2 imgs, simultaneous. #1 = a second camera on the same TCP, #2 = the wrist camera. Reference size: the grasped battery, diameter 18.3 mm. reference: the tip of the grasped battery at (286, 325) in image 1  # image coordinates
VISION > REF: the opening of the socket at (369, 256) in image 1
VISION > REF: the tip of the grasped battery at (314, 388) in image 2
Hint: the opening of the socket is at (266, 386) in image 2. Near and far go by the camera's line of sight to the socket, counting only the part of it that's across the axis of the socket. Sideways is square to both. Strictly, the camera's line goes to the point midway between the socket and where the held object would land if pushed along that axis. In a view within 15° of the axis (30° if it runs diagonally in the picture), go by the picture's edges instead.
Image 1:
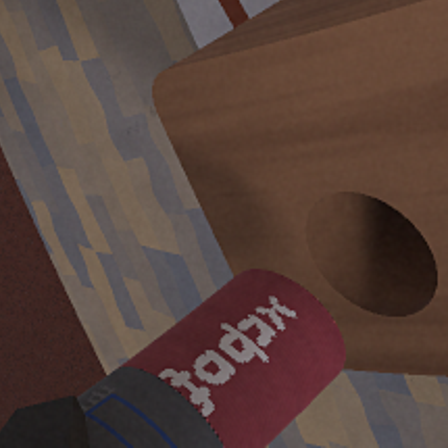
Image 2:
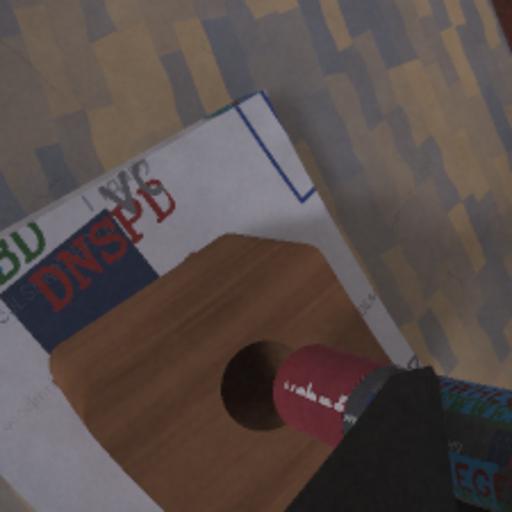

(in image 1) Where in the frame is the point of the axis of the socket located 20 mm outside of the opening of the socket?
(274, 348)
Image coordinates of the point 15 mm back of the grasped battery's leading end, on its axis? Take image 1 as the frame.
(205, 397)
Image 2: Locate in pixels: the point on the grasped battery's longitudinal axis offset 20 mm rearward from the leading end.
(383, 414)
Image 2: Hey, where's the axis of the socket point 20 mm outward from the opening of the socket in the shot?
(322, 412)
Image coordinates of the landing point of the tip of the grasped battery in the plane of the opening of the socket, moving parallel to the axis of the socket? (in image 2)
(275, 371)
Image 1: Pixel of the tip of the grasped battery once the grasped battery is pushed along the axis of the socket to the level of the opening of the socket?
(350, 264)
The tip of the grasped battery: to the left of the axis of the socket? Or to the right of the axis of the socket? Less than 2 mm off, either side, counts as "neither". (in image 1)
neither
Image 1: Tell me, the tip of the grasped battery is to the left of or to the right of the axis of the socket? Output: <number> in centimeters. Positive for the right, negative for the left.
-0.11
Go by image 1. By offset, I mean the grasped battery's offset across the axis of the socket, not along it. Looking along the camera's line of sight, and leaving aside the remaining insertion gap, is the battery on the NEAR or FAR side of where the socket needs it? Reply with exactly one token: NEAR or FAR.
FAR
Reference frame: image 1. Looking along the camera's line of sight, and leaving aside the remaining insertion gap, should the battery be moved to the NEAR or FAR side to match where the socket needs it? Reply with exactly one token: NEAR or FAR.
NEAR
